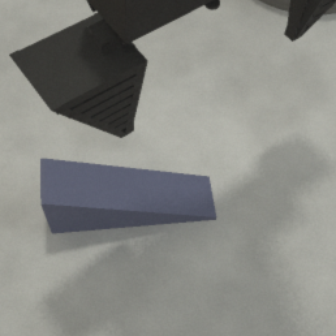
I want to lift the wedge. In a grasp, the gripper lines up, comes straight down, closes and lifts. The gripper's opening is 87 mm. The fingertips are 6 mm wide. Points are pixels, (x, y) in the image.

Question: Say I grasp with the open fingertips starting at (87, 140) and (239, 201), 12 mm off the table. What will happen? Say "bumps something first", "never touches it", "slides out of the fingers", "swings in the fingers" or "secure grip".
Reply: slides out of the fingers
